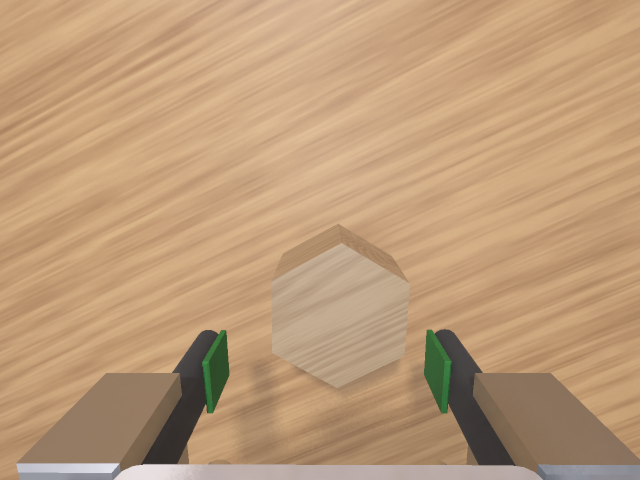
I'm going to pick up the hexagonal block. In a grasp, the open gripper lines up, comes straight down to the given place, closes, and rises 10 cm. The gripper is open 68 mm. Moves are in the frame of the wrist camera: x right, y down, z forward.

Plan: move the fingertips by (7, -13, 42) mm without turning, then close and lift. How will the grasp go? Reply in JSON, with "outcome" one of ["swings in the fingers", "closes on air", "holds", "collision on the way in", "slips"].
{"outcome": "holds"}
